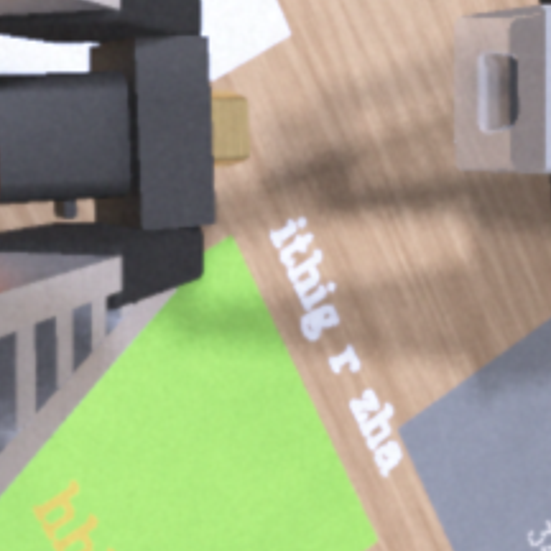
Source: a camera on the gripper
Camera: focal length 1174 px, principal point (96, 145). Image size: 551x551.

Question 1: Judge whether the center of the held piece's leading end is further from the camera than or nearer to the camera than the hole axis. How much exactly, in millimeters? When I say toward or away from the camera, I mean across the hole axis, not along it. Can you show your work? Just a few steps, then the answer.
Leading end at (237, 128), hole at (498, 91)
Gap along the axis ≈ 36.8 mm
Pushed straight in, it lands at (476, 127)
Its miss has a component of 21.4 px further from the camera
Scale that way ≈ 5.0 px/mm
Offset = 21.4 / 5.0 = 4.3 mm
Answer: 4.3 mm further
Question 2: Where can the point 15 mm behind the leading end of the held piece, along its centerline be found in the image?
(127, 133)
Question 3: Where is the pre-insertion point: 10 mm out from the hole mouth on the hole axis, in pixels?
(436, 90)
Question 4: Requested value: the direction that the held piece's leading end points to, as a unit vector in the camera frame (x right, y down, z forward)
[0.93, -0.05, 0.36]
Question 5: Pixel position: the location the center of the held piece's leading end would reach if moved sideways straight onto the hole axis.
(254, 89)
